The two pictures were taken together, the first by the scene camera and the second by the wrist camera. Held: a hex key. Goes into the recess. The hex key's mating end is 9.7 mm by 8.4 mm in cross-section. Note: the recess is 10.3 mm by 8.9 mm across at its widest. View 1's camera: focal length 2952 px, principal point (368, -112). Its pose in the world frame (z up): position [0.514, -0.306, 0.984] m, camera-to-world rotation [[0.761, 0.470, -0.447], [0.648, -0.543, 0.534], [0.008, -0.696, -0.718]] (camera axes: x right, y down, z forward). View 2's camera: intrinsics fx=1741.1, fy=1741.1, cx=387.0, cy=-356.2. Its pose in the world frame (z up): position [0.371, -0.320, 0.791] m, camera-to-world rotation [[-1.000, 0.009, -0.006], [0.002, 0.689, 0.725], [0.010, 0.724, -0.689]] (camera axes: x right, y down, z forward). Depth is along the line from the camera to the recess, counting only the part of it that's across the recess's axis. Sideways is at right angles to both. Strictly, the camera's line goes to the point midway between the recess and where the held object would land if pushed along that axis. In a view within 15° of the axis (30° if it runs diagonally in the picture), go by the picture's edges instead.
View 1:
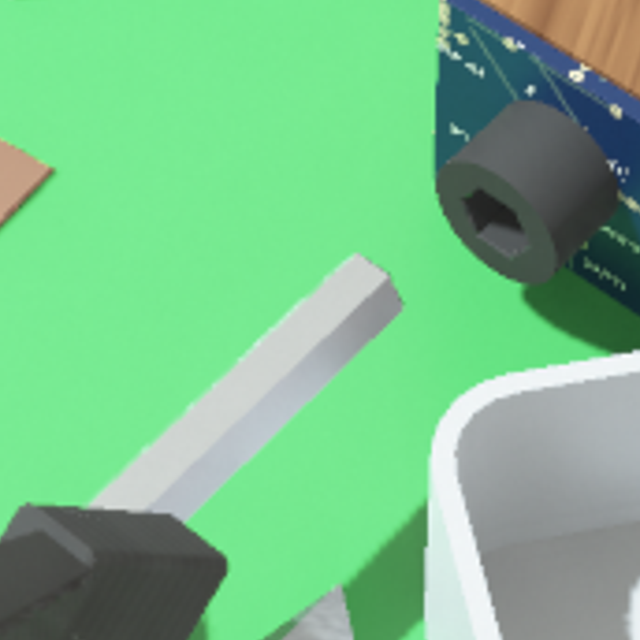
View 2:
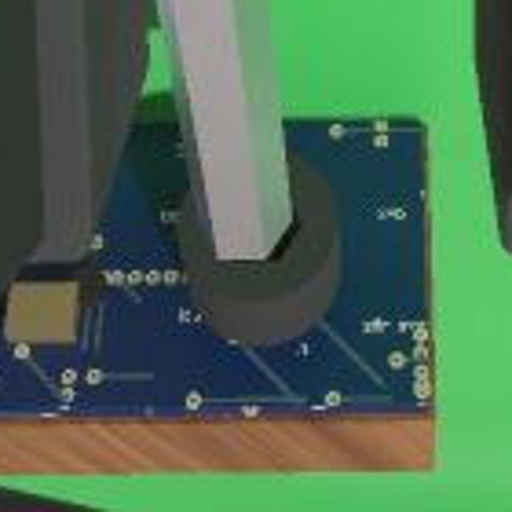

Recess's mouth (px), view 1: (495, 223)
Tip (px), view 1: (375, 282)
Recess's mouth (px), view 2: (257, 222)
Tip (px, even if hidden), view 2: (245, 222)
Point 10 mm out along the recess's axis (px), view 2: (252, 182)
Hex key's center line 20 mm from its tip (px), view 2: (231, 127)
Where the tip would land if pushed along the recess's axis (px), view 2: (257, 310)
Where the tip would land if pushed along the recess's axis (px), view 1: (496, 168)
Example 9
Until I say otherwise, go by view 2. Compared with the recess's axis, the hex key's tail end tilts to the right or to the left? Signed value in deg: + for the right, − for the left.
0
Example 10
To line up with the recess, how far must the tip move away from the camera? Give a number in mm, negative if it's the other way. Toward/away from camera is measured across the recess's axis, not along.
+10.3
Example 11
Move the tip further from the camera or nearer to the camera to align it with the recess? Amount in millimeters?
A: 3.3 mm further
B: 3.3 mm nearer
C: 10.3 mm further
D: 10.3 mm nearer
C
